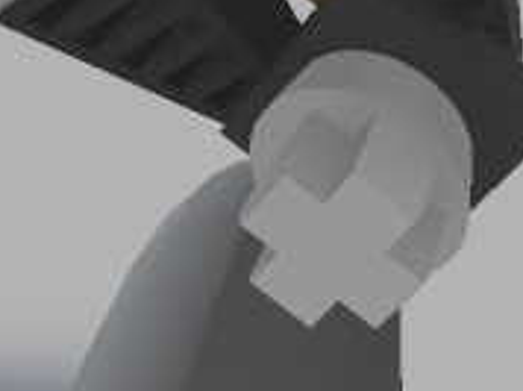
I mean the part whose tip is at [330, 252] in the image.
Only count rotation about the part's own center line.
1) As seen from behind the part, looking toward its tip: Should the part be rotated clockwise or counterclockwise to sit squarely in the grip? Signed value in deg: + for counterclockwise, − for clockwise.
17
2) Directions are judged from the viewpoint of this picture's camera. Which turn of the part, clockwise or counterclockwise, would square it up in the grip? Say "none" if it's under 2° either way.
Clockwise
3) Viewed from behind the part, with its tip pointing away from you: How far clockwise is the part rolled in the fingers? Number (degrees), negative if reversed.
17
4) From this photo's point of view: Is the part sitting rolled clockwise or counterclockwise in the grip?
Counterclockwise
